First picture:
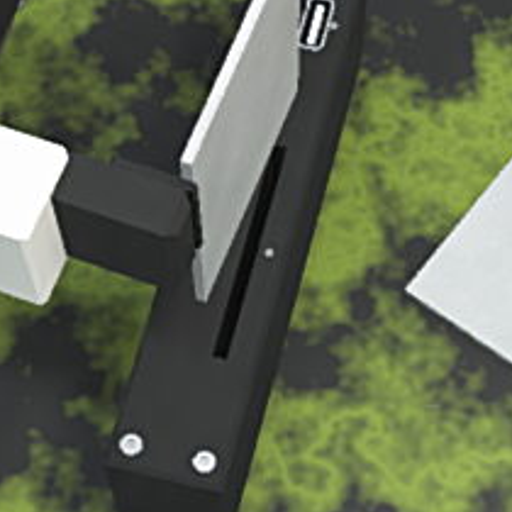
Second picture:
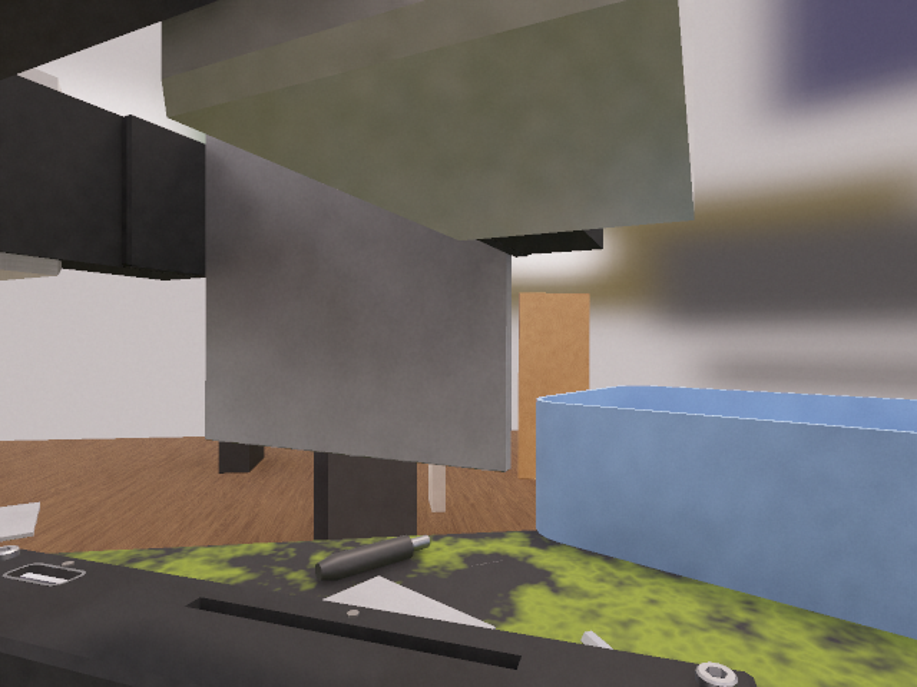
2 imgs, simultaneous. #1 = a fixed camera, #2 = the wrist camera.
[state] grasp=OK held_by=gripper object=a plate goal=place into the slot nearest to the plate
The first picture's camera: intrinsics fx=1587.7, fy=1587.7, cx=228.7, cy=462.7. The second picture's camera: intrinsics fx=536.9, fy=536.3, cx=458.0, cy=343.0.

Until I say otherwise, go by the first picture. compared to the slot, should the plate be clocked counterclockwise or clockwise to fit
counterclockwise
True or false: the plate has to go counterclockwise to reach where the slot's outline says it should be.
True.
